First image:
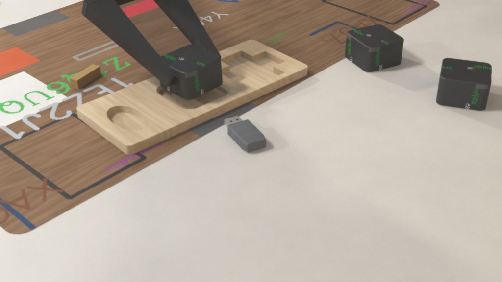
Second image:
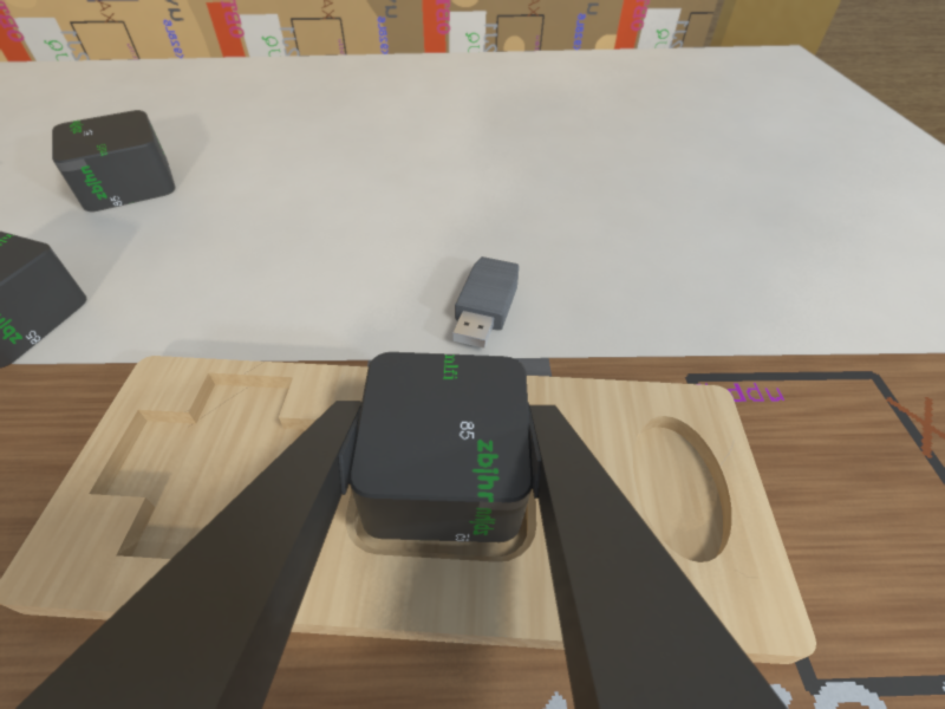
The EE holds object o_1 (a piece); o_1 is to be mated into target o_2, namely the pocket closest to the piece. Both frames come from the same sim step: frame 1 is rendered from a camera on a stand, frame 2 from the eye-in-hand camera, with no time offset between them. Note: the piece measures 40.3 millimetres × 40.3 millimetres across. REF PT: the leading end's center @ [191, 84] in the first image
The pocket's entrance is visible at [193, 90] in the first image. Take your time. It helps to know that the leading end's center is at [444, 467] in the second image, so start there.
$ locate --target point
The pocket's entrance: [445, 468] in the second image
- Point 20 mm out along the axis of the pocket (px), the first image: [192, 69]
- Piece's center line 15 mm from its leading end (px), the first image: [189, 68]
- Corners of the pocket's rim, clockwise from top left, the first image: [154, 89], [197, 71], [232, 91], [188, 110]
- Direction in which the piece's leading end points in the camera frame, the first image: [0.04, 0.83, 0.55]
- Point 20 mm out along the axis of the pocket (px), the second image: [444, 429]
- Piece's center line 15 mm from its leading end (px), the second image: [444, 439]
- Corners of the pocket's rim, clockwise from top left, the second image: [378, 397], [526, 405], [529, 556], [346, 544]
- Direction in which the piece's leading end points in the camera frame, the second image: [-0.04, 0.64, 0.77]
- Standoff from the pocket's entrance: 0.4 cm
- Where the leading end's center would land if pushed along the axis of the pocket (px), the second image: [444, 475]
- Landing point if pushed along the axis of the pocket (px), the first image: [191, 89]
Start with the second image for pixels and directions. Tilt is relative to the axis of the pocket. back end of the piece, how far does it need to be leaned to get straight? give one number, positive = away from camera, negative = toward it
+2°
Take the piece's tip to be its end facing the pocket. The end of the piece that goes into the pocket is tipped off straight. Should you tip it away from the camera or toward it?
toward
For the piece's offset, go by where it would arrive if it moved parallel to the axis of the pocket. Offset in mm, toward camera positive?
2 mm
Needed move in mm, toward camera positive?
-2 mm
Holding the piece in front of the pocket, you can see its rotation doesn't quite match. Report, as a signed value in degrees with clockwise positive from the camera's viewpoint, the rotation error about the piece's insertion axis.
-2 degrees
